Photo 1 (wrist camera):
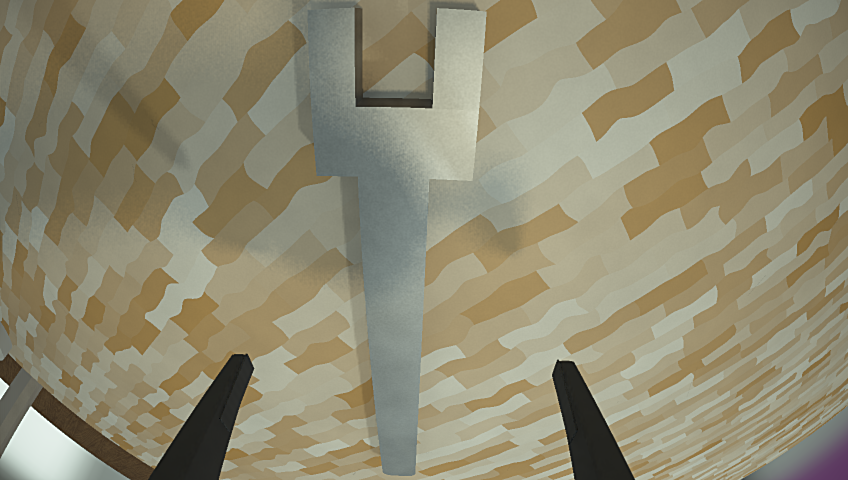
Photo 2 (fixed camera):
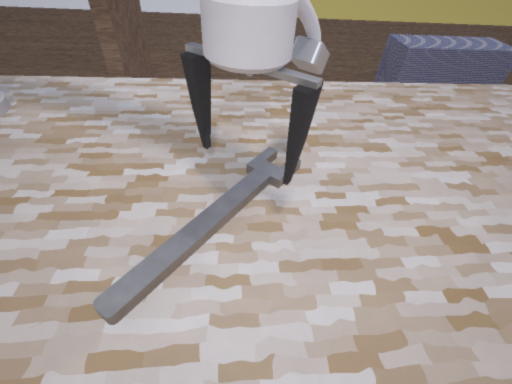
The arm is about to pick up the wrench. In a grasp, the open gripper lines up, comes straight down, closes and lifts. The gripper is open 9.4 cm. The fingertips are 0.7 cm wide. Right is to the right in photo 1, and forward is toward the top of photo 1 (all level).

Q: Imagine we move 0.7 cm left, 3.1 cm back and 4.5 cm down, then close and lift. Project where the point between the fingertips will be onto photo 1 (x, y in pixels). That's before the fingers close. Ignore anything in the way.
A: (391, 332)

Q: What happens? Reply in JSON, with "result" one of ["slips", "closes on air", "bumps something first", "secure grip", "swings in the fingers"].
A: {"result": "secure grip"}

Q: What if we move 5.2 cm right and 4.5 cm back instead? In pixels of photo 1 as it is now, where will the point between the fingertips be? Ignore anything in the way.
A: (537, 438)

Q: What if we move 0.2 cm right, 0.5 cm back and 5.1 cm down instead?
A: (411, 276)

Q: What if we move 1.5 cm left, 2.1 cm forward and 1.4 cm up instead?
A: (325, 357)

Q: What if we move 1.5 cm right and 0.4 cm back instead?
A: (448, 379)

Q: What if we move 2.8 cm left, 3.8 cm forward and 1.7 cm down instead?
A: (296, 228)

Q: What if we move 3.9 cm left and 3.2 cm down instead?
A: (298, 295)

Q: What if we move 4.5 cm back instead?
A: (403, 440)
